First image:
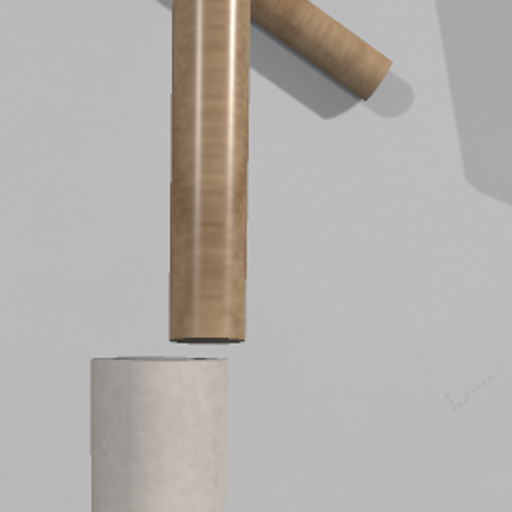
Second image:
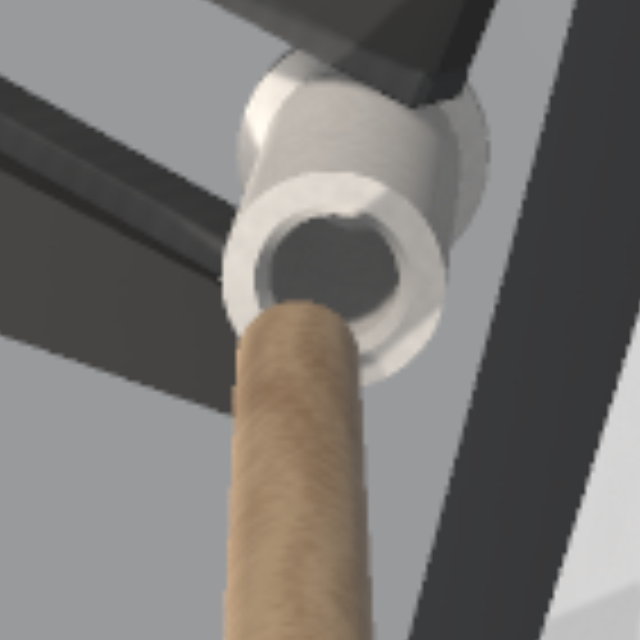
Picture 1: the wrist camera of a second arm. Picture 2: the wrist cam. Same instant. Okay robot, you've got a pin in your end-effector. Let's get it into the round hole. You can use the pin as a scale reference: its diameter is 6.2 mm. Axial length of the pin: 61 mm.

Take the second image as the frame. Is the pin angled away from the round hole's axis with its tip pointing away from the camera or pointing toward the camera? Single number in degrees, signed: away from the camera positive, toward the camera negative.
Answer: -1
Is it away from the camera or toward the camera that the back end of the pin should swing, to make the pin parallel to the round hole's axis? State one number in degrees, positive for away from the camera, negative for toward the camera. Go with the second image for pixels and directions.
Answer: -1
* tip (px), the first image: [207, 340]
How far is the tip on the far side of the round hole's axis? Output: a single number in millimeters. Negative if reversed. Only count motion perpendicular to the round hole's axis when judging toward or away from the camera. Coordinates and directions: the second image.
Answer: 3.8
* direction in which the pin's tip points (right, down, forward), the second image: [0.00, -0.55, 0.84]
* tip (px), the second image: [298, 359]
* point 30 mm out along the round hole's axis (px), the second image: [274, 524]
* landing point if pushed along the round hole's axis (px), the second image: [300, 349]
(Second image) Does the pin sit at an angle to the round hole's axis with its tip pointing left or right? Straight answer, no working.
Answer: left
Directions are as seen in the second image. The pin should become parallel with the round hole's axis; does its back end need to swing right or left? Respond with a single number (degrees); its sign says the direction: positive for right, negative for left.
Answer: -6
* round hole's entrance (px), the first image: [159, 359]
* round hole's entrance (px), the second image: [332, 282]
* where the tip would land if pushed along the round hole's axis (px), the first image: [206, 359]
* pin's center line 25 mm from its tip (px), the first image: [211, 22]
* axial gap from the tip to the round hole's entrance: 1.5 mm
